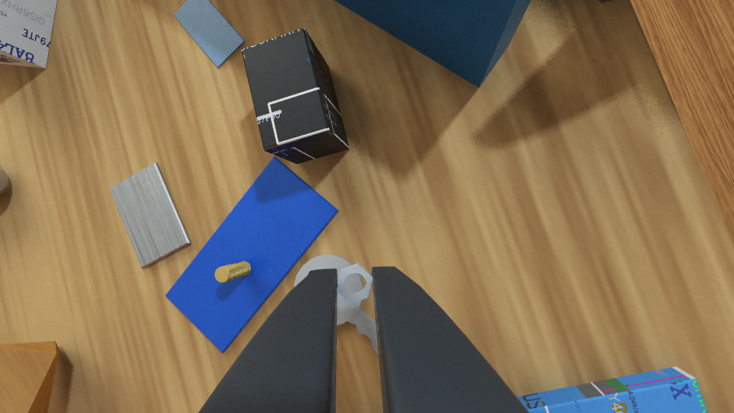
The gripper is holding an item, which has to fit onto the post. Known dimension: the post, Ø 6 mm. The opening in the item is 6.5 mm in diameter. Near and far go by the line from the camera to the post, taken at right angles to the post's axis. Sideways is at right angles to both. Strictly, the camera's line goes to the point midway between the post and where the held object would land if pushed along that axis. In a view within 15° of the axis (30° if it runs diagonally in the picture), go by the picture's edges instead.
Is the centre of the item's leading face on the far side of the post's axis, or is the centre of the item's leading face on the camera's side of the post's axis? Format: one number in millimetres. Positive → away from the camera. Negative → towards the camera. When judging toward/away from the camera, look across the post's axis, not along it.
-49
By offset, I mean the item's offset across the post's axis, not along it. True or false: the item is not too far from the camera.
True
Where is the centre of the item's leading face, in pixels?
(354, 281)
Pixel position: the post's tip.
(221, 274)
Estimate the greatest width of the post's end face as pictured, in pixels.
16
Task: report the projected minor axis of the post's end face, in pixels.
14
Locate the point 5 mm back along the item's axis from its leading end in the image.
(354, 284)
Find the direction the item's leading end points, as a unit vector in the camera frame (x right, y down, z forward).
[-0.04, 0.03, 1.00]
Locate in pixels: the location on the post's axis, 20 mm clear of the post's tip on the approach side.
(185, 285)
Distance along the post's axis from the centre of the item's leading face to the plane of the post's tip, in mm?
15 mm
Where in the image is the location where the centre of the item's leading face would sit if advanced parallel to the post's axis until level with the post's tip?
(363, 273)
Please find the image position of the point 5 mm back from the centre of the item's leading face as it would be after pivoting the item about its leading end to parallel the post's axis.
(351, 284)
